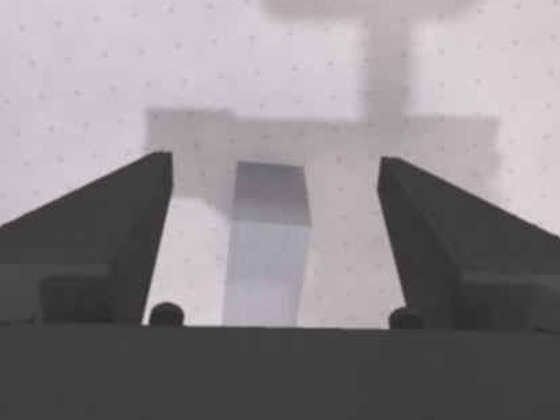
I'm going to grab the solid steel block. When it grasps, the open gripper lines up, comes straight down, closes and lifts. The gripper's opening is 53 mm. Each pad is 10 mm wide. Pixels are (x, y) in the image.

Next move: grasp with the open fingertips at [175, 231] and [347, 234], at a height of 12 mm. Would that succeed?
Yes
